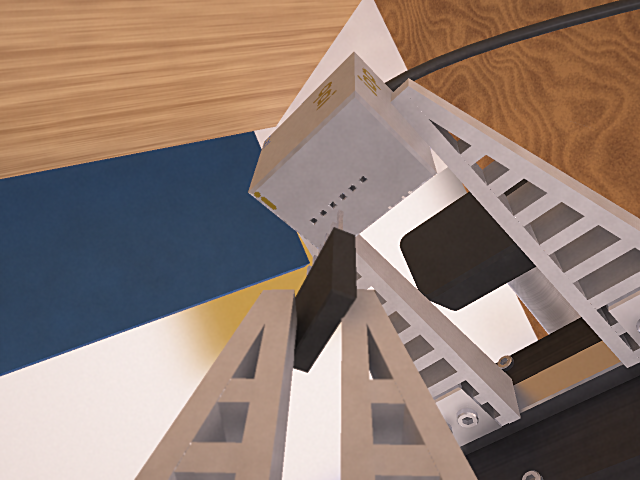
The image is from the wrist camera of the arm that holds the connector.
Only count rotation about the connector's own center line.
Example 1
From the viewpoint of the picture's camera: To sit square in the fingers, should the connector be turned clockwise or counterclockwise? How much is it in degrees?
Counterclockwise, 25.6°
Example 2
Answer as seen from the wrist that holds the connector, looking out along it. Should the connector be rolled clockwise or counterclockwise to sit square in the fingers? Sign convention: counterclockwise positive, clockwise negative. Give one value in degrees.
25.6
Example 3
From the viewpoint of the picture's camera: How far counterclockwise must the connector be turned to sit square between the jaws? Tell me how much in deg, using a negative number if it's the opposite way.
25.6
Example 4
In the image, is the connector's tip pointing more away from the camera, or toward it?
Away
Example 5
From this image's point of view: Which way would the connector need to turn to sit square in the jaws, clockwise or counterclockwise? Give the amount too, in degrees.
Counterclockwise, 25.6°
